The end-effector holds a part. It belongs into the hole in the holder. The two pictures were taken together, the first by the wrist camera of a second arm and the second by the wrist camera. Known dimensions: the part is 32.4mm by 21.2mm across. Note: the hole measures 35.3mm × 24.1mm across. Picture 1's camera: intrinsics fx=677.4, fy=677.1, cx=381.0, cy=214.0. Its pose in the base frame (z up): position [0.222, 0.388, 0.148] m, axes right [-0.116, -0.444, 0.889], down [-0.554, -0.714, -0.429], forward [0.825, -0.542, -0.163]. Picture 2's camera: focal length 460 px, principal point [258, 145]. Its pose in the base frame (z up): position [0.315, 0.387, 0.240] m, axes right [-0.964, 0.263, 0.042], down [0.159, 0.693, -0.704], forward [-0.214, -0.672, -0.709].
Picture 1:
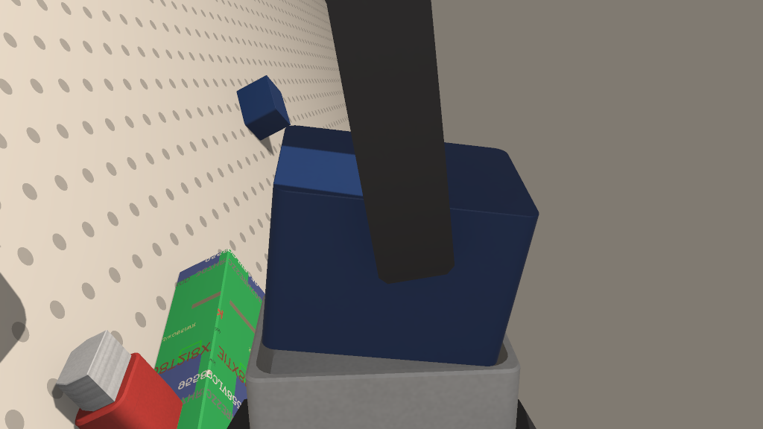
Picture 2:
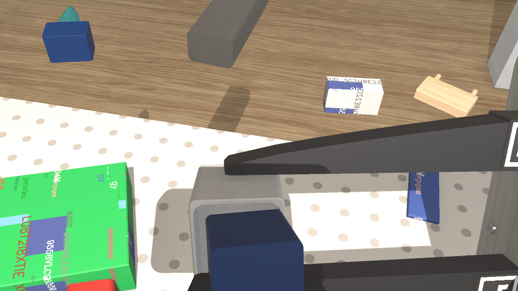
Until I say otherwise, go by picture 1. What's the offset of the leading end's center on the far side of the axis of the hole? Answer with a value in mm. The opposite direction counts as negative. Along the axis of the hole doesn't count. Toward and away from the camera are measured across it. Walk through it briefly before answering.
Picture 1: leading end at [378, 311], hole at [379, 325]
Picture 2: leading end at [246, 267], hole at [238, 259]
Let g be the gap along the axis, d the offset away from picture 1's camera, and s the offset to the right in picture 1
s ≈ -0.1 mm
In picture 1 it looks 2.1 mm out along the axis: 0.87 g + 0.5 d = 2.1
In picture 2 it looks 2.2 mm across the axis (right is positive): -1.0 d - 0.01 s = 2.2
Solving: g = 3.7 mm, d = -2.2 mm
Answer: -2.2
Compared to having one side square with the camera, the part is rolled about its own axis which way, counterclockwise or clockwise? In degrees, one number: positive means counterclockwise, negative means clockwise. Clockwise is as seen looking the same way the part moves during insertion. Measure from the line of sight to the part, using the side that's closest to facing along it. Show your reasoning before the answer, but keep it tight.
Across its leading end, its midline runs from [268, 301] to [485, 320]
Square to the camera, that would run from [270, 292] to [487, 329]
So it's rolled about 8° counterclockwise
Answer: +8
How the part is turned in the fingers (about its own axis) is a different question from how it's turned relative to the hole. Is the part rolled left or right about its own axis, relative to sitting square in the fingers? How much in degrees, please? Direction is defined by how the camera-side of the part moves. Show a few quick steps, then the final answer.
Across its leading end, its midline runs from [268, 301] to [485, 320]
Square in the fingers, that would run from [268, 300] to [485, 320]
So it's rolled about 1° right
Answer: Right, 1 degree
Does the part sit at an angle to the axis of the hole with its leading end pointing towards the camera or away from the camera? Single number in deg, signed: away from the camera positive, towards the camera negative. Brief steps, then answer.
If it were straight, the part would be seen about 61° from end-on
It's seen about 54° from end-on
Its rear end leans 61 - 54 = 7° towards the camera, so its leading end points away from the camera
Answer: +7
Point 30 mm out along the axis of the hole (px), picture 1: [378, 133]
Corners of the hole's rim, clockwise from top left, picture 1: [270, 292], [479, 286], [512, 365], [253, 375]
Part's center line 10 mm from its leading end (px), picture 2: [251, 283]
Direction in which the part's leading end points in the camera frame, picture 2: [-0.16, -0.17, 0.97]
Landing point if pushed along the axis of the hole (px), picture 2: [246, 259]
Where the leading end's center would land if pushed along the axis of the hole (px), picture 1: [378, 332]
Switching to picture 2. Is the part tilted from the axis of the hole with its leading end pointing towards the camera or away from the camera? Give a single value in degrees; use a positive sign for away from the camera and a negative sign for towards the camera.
+8
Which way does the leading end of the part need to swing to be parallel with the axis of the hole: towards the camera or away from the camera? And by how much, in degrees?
Towards, 8 degrees
